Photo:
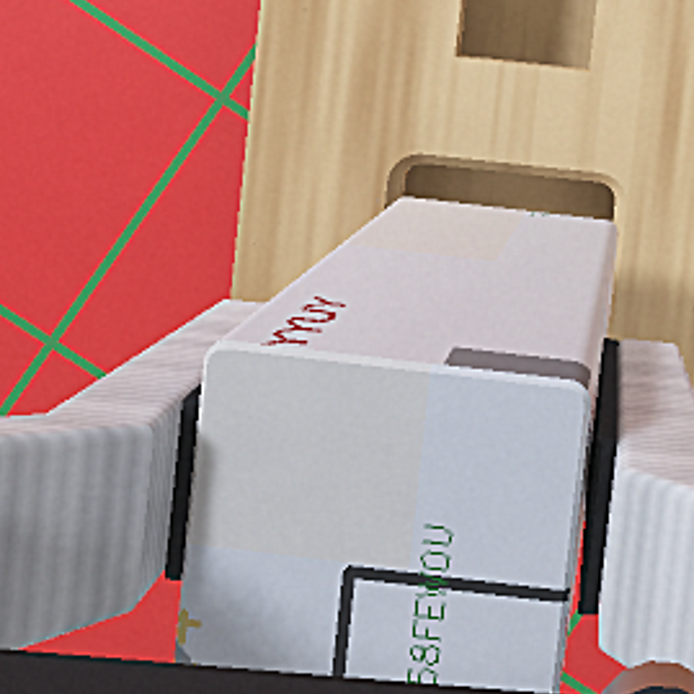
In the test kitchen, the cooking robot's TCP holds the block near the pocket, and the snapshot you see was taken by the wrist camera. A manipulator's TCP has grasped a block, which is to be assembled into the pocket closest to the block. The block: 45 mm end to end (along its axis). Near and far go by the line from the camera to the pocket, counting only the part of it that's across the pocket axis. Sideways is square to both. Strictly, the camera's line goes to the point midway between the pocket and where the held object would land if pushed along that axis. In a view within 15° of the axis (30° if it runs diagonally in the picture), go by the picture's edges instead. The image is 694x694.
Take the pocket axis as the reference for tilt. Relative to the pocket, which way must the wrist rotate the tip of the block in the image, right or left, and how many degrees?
Left, 2 degrees
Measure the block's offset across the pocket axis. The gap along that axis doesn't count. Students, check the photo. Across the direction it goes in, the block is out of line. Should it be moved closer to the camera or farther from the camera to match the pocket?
Farther
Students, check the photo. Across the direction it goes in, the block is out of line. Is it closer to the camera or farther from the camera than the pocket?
Closer
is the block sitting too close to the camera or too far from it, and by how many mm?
too close to the camera, 1 mm
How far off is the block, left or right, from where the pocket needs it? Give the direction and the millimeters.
2 mm right
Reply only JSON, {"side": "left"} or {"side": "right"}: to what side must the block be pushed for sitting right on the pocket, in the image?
{"side": "left"}
